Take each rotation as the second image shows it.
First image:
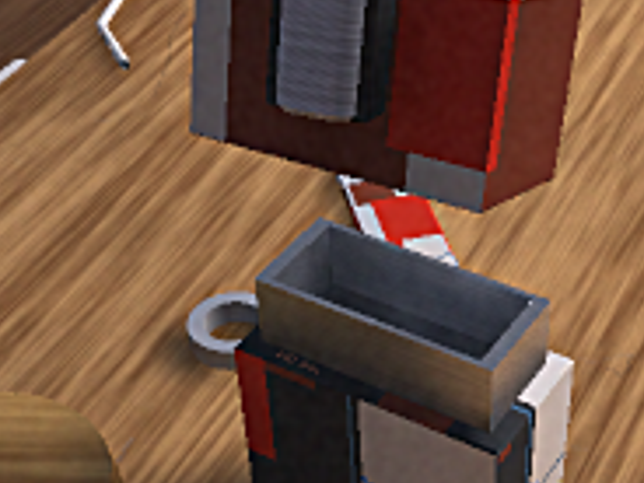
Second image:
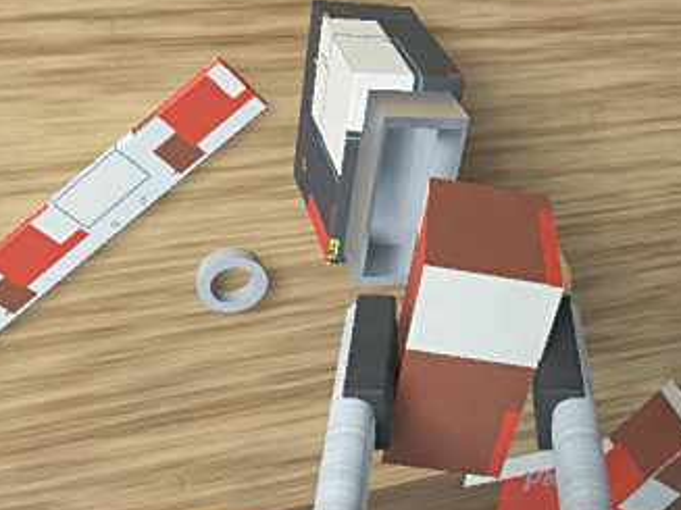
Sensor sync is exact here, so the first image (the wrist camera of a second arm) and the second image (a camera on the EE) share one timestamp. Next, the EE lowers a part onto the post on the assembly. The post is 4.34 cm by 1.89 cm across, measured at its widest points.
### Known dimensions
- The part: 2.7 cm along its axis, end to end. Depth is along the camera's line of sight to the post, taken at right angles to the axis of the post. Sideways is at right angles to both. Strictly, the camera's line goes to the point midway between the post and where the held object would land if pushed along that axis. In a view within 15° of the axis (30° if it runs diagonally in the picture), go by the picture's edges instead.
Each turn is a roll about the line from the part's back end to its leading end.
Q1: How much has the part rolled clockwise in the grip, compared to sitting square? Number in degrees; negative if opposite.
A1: 11
